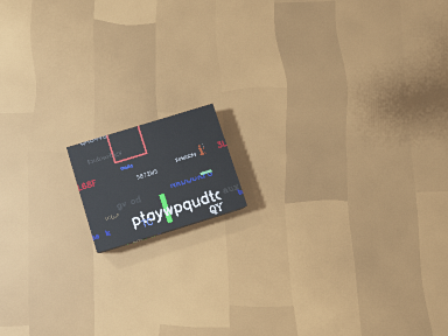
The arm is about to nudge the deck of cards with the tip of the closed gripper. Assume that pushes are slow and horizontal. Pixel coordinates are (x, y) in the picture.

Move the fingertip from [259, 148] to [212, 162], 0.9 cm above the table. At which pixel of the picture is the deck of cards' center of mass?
[156, 178]

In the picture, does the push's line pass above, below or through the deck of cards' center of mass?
Through it

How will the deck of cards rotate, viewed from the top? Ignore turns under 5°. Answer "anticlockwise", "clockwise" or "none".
none
